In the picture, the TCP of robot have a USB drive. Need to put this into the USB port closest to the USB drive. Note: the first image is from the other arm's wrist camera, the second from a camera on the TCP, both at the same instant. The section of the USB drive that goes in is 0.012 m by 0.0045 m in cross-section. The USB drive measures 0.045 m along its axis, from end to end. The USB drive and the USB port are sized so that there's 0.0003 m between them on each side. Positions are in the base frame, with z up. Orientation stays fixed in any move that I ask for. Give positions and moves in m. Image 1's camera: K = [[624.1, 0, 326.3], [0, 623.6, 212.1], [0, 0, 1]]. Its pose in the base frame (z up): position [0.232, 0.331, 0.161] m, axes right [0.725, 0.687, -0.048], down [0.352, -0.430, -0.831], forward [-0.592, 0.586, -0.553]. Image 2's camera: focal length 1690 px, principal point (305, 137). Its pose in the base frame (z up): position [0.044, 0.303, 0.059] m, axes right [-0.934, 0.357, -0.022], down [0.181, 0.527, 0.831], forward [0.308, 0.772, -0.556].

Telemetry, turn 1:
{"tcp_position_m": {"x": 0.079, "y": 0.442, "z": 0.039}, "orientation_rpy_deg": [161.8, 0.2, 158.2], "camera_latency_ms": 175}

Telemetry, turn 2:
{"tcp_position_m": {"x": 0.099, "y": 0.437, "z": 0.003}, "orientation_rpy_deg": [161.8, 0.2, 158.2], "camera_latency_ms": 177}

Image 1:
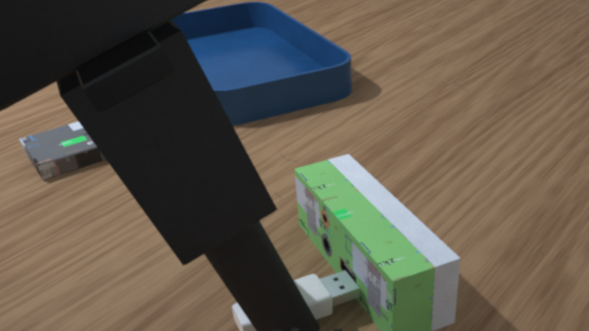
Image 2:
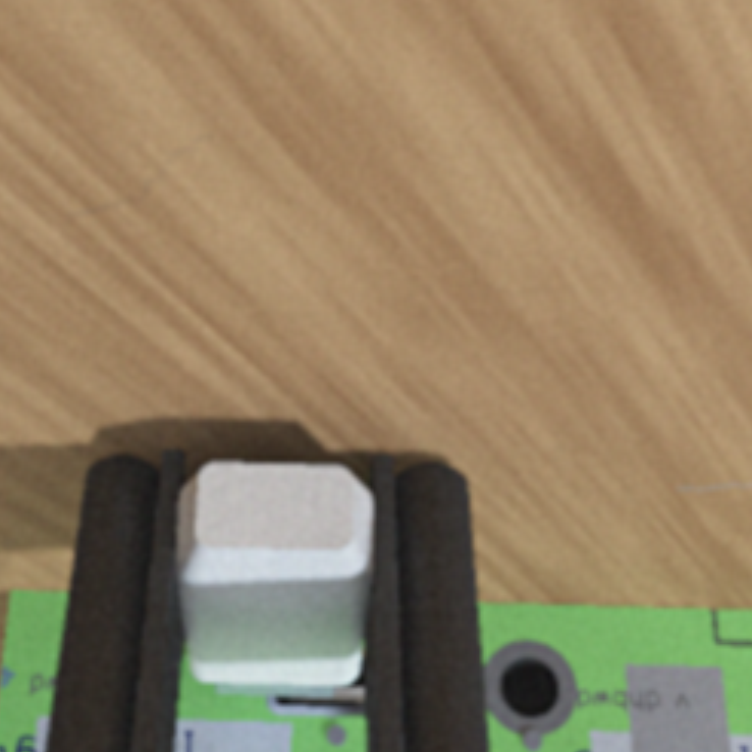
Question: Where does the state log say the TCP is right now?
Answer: {"x": 0.099, "y": 0.437, "z": 0.003}
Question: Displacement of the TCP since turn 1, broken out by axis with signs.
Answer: {"x": 0.020, "y": -0.005, "z": -0.036}
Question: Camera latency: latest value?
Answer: 177 ms
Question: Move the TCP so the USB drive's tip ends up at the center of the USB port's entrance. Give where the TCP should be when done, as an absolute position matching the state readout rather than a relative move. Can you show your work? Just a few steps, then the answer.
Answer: Now at {"x": 0.099, "y": 0.437, "z": 0.003}
Move by {"x": -0.005, "y": 0.003, "z": 0.000}
x: 0.099 - 0.005 = 0.094
y: 0.437 + 0.003 = 0.440
z: 0.003 + 0.000 = 0.003
Answer: {"x": 0.094, "y": 0.440, "z": 0.003}
